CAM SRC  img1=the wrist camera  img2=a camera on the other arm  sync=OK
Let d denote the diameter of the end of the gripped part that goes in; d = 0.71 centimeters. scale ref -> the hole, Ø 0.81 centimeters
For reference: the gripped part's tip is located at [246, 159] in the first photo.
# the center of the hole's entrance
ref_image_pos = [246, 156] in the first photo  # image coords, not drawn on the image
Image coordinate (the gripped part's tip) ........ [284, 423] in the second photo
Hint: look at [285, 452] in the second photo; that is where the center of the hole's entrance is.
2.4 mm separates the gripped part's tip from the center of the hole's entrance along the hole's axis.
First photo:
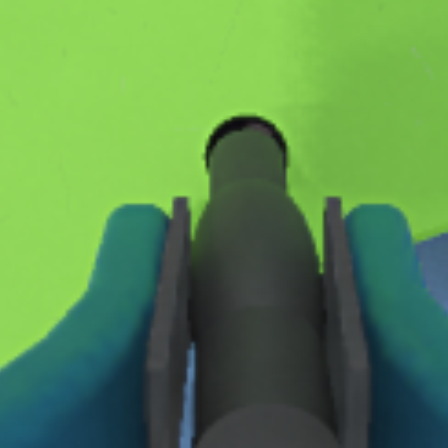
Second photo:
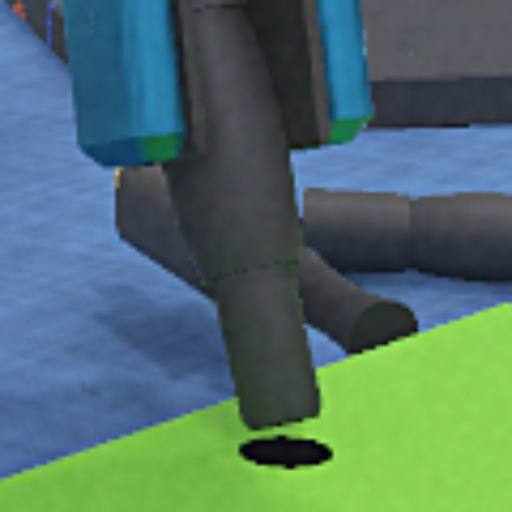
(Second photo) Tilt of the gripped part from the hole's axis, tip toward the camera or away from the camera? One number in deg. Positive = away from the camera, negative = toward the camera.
-22
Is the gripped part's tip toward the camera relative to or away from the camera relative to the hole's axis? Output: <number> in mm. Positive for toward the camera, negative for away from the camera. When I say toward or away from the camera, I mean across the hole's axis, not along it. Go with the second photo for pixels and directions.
-0.4
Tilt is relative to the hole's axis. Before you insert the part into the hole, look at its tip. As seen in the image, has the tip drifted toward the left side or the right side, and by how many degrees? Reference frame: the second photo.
The right side, 15 degrees
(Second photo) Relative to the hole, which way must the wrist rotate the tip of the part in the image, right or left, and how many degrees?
Left, 15 degrees
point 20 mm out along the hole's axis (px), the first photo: [249, 148]
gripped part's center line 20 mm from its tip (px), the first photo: [253, 261]
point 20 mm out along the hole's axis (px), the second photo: [294, 225]
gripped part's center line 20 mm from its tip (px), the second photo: [233, 195]
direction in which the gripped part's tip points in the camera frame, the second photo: [0.22, 0.97, -0.08]
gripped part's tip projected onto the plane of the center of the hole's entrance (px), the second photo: [283, 450]
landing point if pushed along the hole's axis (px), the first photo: [246, 160]
